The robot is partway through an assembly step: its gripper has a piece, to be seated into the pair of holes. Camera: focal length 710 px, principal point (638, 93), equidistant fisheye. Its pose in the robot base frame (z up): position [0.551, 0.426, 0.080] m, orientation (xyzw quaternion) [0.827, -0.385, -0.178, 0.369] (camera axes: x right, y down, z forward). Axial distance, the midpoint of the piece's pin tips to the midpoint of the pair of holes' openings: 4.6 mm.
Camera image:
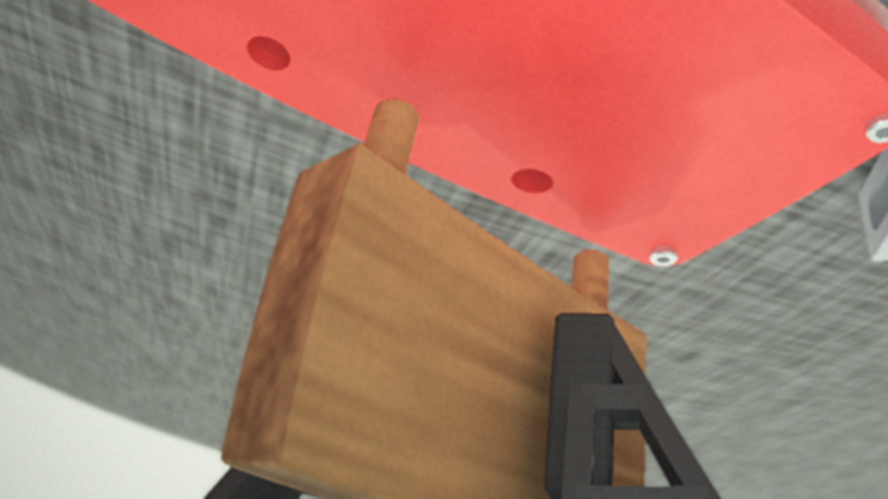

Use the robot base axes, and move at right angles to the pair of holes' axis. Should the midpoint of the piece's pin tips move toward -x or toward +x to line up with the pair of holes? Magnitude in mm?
-x, 0.7 mm
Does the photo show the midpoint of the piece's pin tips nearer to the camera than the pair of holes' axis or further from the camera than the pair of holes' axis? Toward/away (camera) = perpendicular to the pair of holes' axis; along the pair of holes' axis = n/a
Further
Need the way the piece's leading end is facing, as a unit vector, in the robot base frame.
[0.00, 0.00, -1.00]
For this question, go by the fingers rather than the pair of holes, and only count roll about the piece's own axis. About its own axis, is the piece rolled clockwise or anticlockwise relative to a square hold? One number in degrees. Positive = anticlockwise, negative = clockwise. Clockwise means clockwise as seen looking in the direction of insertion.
+31
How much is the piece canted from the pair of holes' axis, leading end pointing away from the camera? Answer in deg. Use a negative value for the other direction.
0
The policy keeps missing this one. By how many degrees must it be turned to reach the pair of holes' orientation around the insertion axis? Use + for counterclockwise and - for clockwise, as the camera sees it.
18°
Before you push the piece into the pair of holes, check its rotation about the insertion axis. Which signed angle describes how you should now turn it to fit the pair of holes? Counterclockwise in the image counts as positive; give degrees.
+18°
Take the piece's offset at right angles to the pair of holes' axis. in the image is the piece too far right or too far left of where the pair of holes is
too far right
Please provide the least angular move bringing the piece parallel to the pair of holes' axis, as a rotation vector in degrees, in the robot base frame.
[0, 0, 0]
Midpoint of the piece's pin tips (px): (505, 193)
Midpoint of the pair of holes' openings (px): (405, 122)
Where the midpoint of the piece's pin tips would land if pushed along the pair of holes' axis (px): (509, 167)
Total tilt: 0°
